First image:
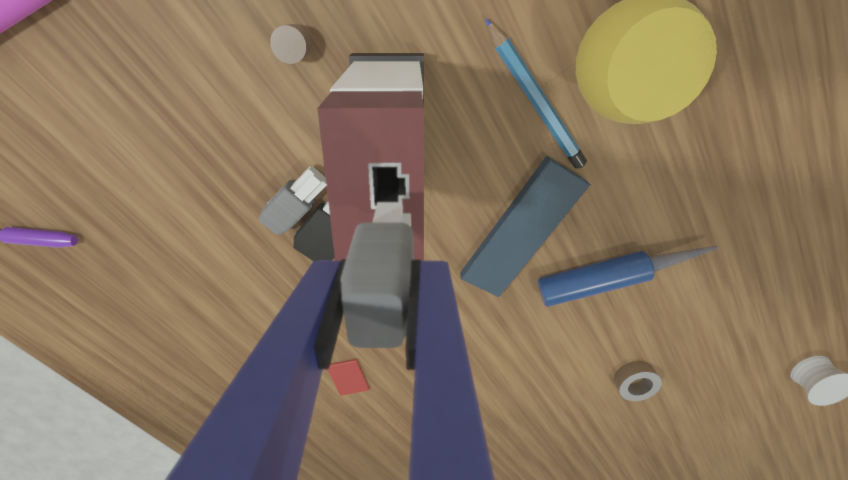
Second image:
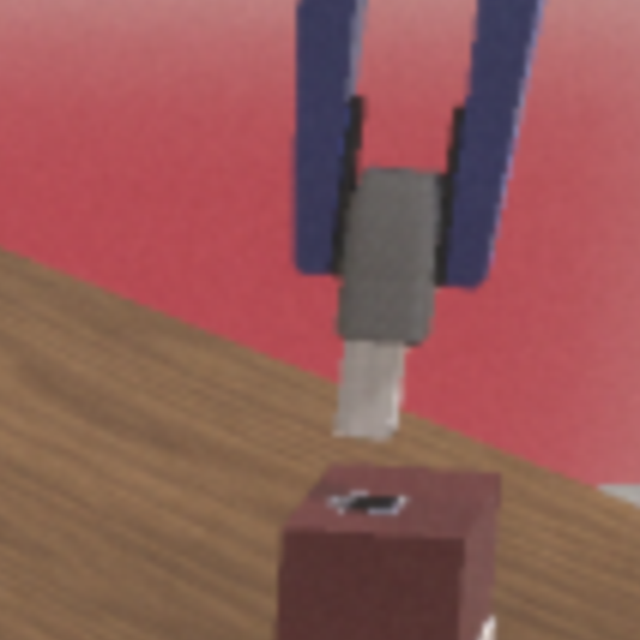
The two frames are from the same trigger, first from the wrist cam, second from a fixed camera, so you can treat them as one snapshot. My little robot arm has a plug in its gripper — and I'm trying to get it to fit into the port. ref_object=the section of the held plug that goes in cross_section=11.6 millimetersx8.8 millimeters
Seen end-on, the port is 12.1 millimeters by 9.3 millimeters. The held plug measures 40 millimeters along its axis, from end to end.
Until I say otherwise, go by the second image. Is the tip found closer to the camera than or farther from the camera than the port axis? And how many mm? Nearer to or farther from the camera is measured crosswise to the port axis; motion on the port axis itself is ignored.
6.3 mm farther

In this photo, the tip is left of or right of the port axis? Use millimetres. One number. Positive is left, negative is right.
0.9

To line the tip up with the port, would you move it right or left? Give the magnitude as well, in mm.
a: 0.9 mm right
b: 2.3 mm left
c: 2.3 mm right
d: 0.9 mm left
a

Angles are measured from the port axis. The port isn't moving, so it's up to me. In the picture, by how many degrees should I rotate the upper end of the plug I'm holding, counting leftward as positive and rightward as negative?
3°

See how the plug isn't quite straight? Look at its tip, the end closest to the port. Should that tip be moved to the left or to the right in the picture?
Right

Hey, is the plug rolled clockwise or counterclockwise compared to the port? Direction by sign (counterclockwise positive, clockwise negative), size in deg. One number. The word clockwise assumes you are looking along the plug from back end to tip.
1

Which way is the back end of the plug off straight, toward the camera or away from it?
Away from the camera, by 2°.

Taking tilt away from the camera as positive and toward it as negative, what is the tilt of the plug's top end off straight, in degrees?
+2°

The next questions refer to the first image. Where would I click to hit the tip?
[390, 221]

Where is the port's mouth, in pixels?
[385, 186]

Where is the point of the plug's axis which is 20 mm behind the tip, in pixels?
[383, 263]

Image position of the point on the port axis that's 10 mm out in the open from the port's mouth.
[383, 201]

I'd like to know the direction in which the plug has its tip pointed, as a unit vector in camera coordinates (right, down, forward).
[0.02, -0.53, 0.85]

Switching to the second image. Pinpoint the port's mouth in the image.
[372, 504]

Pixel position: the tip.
[371, 434]

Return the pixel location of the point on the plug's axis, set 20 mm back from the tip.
[386, 304]

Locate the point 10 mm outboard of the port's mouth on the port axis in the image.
[376, 440]

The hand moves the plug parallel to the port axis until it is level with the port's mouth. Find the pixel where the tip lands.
[367, 496]

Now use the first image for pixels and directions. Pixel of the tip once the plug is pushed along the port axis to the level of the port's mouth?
[392, 206]

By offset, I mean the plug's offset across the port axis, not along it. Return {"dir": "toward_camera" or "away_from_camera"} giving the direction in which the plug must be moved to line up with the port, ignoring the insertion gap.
{"dir": "toward_camera"}
